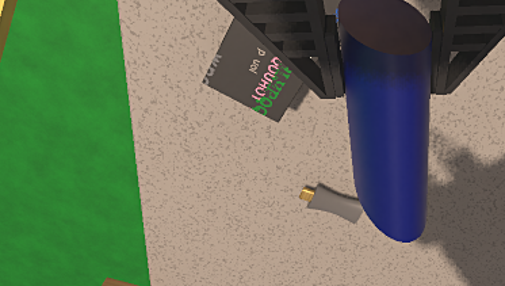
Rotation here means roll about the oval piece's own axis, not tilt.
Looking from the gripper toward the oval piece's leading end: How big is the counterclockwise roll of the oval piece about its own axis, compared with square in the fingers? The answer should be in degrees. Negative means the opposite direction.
14
